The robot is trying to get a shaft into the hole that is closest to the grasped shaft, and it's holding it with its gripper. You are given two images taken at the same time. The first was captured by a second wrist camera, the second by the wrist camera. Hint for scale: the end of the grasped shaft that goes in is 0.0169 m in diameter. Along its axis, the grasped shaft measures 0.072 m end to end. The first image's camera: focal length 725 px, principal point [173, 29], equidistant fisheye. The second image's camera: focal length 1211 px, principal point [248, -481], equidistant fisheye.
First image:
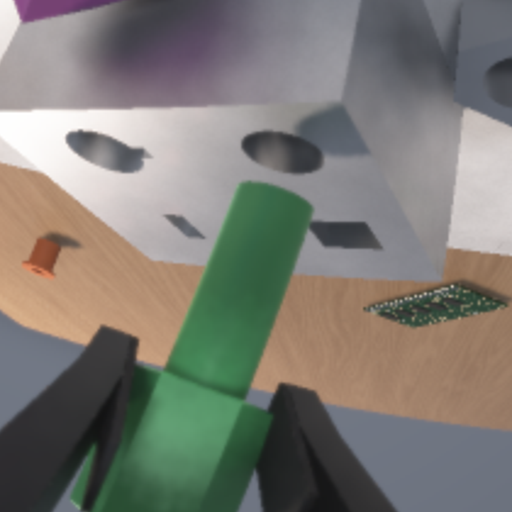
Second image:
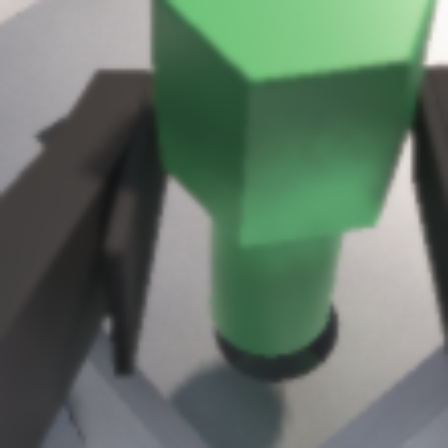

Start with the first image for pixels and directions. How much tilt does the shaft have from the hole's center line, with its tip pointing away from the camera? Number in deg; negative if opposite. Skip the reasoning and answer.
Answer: -5

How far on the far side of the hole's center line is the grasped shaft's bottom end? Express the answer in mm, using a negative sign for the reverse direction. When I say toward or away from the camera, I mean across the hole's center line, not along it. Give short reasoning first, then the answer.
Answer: The first image: tip at [275, 199], hole at [282, 153]
The second image: tip at [269, 304], hole at [276, 326]
Let g be the gap along the axis, d the offset away from the first image's camera, and s the offset to the right in the first image
s ≈ 0.9 mm
In the first image it looks 9.6 mm out along the axis: 0.89 g + 0.45 d = 9.6
In the second image it looks 3.3 mm out along the axis: 0.34 g + 0.93 d - 0.15 s = 3.3
Solving: g = 10.9 mm, d = -0.3 mm
Final answer: -0.3

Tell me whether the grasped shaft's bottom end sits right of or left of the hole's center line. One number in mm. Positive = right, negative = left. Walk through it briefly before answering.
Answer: Tip at [275, 199], hole at [282, 153]
Gap along the axis ≈ 11.0 mm
Pushed straight in, it lands at [287, 153]
Its miss has a component of 4.4 px right
Scale that way ≈ 4.65 px/mm
Offset = 4.4 / 4.65 = 0.9 mm
Final answer: 0.9

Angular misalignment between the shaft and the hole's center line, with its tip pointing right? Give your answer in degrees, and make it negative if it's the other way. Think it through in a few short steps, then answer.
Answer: Tip at [275, 199]
50 mm back along its center line: [186, 428]
If it were straight, that would be at [207, 434]
The difference has a component of 22.5 px left
At about 5.36 px/mm, that's 22.5 / 5.36 = 4.2 mm
Its back end leans asin(4.2 / 50) = 5° that way, so its tip points right
Final answer: 5

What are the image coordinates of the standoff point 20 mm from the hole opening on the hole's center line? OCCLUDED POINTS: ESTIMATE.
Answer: [260, 238]

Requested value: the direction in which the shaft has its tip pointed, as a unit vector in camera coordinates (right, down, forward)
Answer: [0.37, -0.81, 0.46]

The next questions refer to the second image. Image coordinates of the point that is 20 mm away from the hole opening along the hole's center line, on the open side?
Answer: [274, 278]

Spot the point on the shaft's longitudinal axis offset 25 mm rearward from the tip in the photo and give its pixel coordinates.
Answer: [278, 217]

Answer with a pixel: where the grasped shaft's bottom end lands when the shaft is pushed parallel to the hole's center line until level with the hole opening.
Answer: [270, 329]
